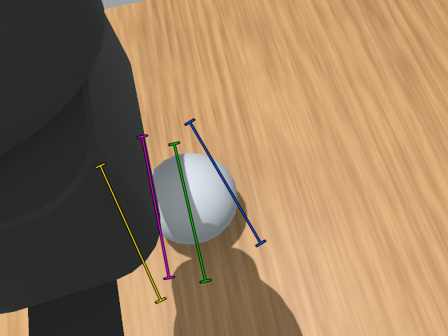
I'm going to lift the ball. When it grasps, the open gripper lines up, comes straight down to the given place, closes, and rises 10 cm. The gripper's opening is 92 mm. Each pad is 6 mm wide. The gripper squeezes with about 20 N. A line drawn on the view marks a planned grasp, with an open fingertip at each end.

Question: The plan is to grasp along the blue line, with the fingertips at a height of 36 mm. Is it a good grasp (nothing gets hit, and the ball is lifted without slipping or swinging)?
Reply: No
